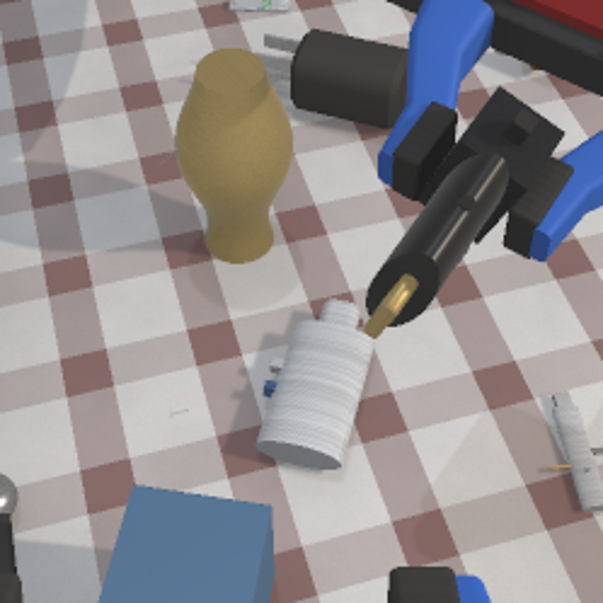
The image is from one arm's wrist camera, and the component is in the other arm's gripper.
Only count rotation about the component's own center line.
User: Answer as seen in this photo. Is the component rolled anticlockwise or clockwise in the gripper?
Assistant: clockwise
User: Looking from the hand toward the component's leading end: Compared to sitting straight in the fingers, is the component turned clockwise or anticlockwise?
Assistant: anticlockwise
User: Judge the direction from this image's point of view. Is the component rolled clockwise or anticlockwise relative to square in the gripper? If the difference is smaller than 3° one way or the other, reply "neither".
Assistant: clockwise
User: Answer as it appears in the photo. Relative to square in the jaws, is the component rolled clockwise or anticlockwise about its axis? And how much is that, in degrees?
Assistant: clockwise, 18°
